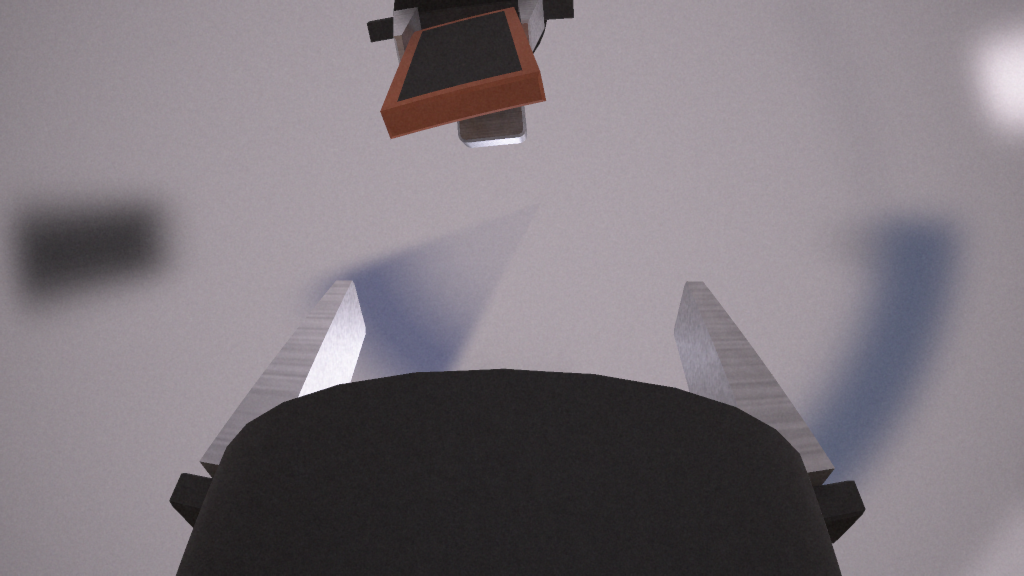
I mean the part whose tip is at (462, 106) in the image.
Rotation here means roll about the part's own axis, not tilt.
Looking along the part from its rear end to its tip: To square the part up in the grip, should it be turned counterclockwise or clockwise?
counterclockwise
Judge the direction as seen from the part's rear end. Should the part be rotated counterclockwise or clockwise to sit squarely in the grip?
counterclockwise
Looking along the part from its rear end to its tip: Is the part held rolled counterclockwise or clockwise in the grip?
clockwise
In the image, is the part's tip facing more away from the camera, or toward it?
toward
